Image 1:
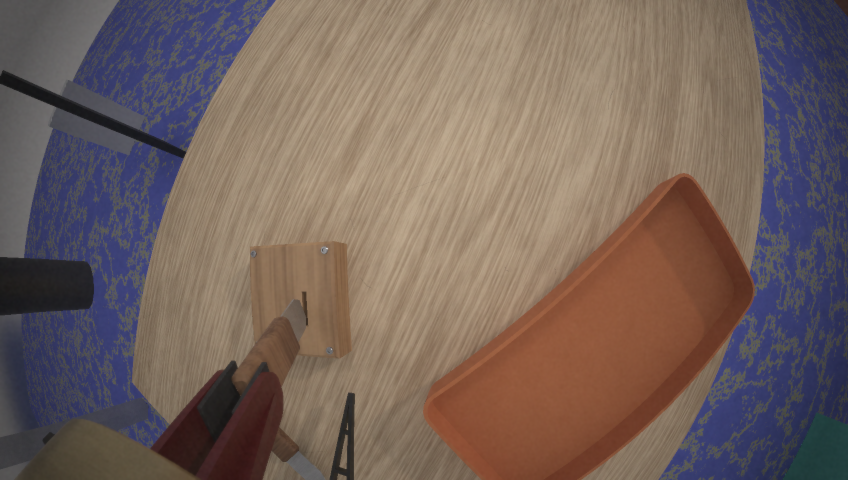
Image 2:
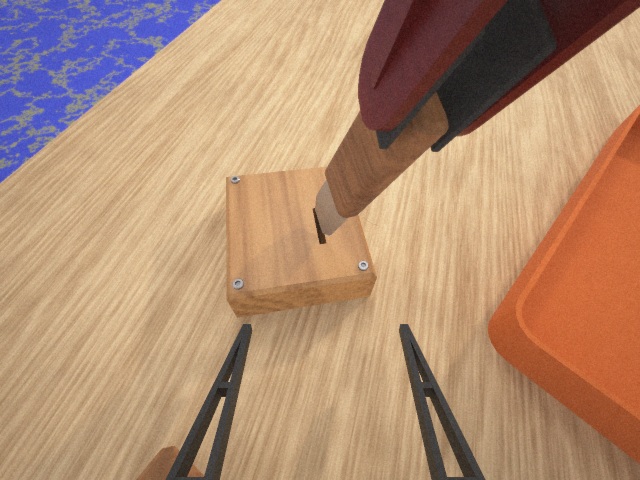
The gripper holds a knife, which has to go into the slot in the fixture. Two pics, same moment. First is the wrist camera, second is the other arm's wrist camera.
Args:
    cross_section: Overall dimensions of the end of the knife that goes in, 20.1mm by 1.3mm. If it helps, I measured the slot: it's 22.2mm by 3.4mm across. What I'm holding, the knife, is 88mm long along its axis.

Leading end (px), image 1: (302, 308)
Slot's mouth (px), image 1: (304, 308)
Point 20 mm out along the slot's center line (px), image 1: (288, 312)
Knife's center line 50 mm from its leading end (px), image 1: (277, 350)
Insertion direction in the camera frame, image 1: [0.14, 0.09, 0.99]
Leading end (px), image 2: (319, 220)
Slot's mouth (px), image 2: (319, 225)
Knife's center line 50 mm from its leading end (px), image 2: (358, 170)
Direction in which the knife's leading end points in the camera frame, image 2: [-0.29, 0.28, 0.92]
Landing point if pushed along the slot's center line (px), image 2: (319, 224)
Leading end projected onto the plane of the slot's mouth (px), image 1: (304, 308)
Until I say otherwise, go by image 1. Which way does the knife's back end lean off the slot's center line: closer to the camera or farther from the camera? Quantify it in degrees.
Closer, 8 degrees
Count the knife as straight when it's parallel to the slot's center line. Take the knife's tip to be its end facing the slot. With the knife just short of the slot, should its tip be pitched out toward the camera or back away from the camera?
Out toward the camera
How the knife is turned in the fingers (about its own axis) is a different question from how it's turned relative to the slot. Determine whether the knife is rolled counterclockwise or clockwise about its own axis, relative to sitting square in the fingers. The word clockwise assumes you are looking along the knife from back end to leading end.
Counterclockwise
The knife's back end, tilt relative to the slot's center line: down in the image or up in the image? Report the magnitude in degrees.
Down, 20 degrees
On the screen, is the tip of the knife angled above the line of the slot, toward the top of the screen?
Yes
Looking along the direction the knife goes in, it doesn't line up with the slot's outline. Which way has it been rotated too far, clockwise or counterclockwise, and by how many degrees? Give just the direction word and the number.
counterclockwise 10
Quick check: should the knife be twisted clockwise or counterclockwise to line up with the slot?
clockwise
